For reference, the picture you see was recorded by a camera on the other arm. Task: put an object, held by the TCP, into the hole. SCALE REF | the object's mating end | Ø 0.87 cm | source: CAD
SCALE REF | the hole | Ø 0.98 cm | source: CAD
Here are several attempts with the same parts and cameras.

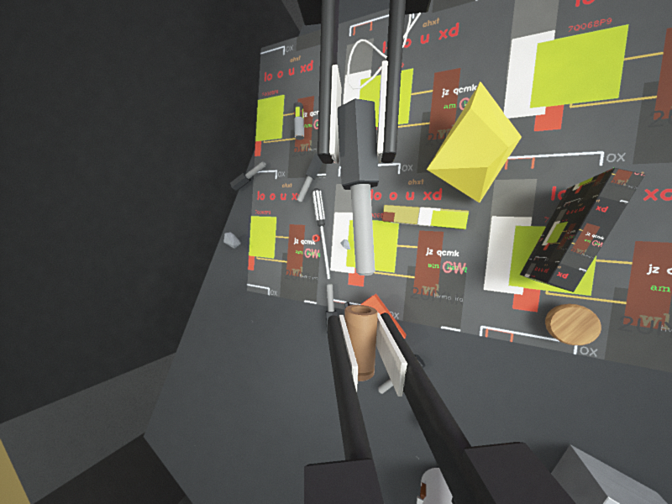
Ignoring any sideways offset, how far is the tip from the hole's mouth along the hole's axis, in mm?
18 mm

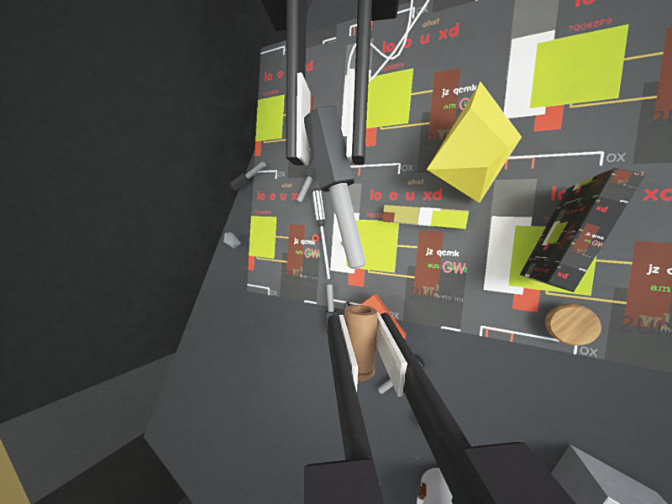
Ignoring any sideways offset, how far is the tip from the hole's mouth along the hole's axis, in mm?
20 mm

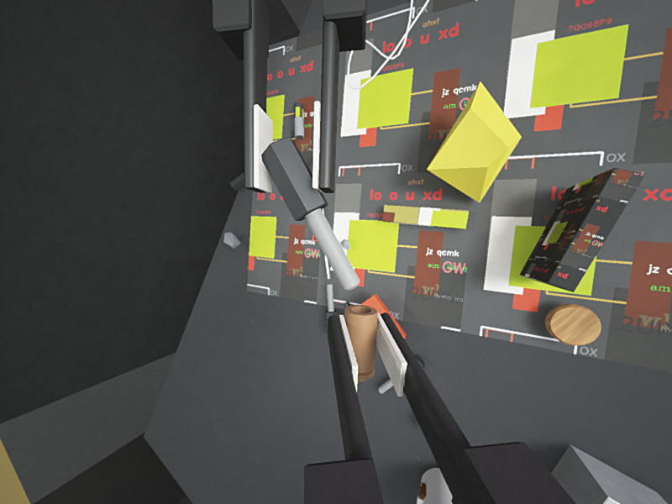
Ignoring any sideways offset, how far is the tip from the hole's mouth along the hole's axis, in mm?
11 mm

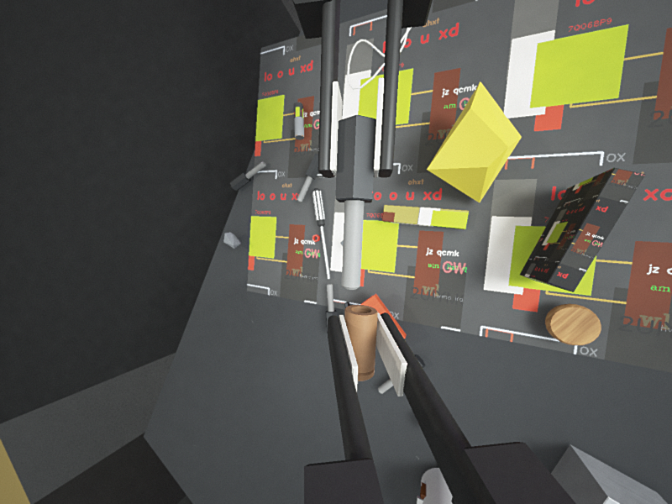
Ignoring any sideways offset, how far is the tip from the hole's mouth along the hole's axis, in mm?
11 mm

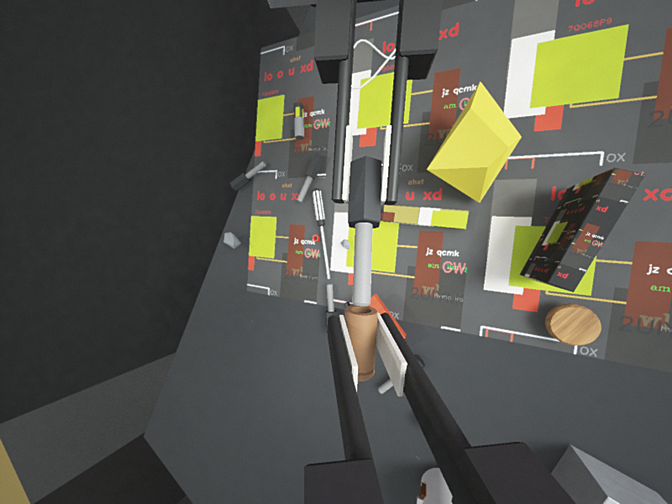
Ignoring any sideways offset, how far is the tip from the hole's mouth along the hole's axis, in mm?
2 mm
